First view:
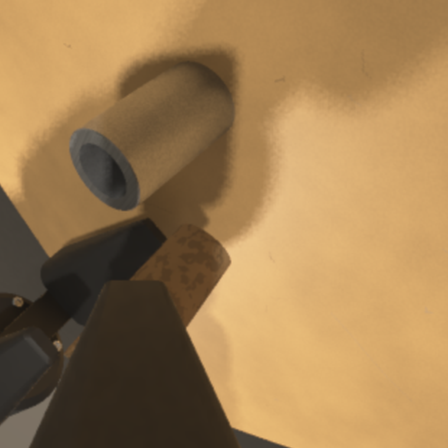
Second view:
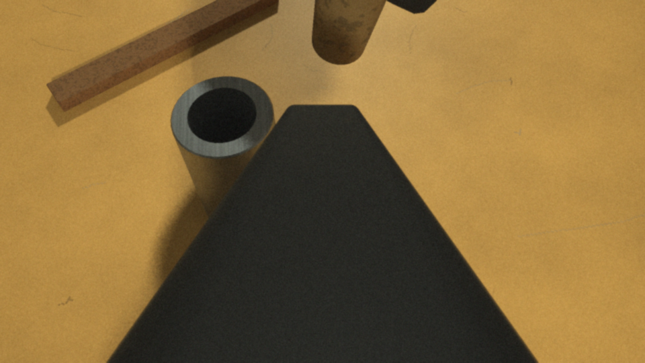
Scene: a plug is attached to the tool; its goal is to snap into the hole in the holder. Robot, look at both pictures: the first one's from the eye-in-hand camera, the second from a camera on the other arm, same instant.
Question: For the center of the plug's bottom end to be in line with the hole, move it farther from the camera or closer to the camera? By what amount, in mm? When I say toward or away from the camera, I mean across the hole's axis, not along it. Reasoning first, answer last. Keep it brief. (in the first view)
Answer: The first view: tip at (205, 245), hole at (102, 171)
The second view: tip at (338, 41), hole at (222, 114)
Let g be the gap along the axis, d the offset away from the first view's camera, and s the offset downward in the first view
s ≈ 29.5 mm
In the first view it looks -8.3 mm out along the axis: 0.87 g + 0.48 d - 0.06 s = -8.3
In the second view it looks 11.0 mm out along the axis: 0.63 g - 0.75 d - 0.21 s = 11.0
Solving: g = 3.5 mm, d = -20.0 mm
Final answer: farther, 20.0 mm
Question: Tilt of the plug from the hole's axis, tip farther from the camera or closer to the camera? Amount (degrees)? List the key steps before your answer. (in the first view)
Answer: Tip at (205, 245)
10 mm back along its center line: (178, 279)
If it were straight, that would be at (177, 273)
The difference has a component of 3.9 px farther from the camera
At about 2.24 px/mm, that's 3.9 / 2.24 = 1.7 mm
Its tail end leans asin(1.7 / 10) = 10° that way, so its tip points closer to the camera
Final answer: closer, 10°
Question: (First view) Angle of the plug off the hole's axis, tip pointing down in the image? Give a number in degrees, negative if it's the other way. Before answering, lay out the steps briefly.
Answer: Tip at (205, 245)
10 mm back along its center line: (178, 279)
If it were straight, that would be at (177, 273)
The difference has a component of 6.0 px down in the image
At about 4.59 px/mm, that's 6.0 / 4.59 = 1.3 mm
Its tail end leans asin(1.3 / 10) = 7° that way, so its tip points up in the image
Final answer: -7
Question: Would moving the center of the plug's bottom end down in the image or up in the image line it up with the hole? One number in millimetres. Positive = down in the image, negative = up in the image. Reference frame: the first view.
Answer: -29.5
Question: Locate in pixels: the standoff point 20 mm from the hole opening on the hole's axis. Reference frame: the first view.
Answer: (45, 216)
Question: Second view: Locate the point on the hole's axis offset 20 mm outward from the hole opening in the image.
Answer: (206, 57)
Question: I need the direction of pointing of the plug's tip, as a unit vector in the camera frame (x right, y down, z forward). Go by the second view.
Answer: [-0.13, 0.35, 0.93]
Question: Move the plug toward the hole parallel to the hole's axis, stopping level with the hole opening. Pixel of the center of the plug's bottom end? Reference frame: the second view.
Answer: (338, 51)
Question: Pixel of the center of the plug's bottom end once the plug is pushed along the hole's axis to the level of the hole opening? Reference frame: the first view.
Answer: (214, 236)
